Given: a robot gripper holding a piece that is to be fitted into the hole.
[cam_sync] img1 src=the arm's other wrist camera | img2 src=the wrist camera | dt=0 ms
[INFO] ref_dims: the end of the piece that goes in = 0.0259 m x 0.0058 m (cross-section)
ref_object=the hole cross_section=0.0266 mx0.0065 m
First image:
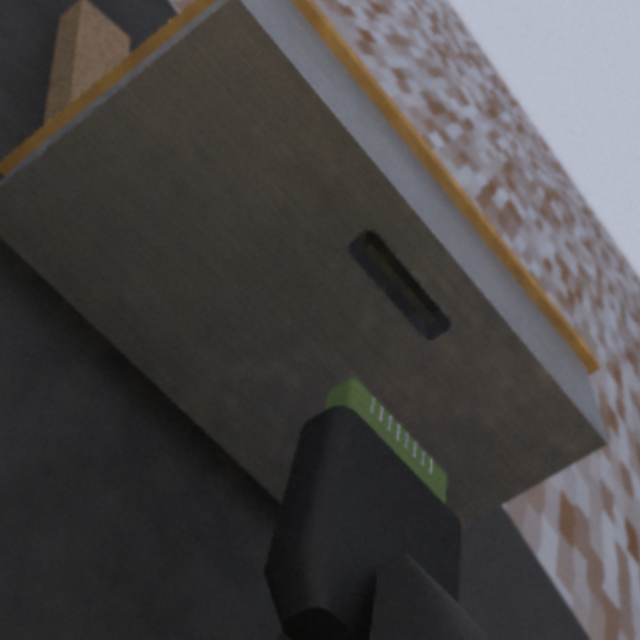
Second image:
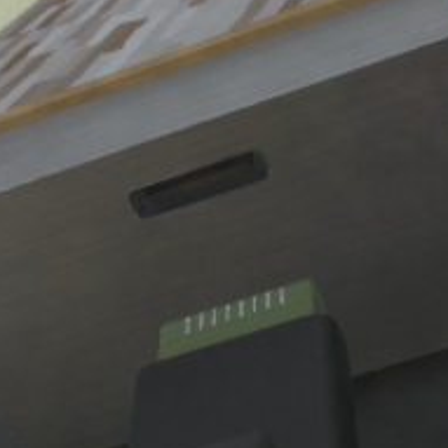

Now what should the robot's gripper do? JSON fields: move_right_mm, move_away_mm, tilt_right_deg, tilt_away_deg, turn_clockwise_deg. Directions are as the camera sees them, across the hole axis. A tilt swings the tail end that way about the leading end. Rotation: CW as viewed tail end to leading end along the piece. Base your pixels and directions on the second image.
{"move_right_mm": -9.8, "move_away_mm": -3.2, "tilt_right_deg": -3, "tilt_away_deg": -5, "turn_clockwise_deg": 0}
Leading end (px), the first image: (389, 434)
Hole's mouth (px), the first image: (400, 287)
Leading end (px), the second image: (241, 313)
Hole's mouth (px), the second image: (198, 185)
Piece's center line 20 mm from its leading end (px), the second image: (240, 413)
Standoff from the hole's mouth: 32.1 mm
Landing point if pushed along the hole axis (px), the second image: (249, 205)
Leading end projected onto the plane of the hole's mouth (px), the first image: (392, 332)

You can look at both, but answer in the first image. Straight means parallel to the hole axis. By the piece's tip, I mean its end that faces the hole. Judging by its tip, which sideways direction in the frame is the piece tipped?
Right
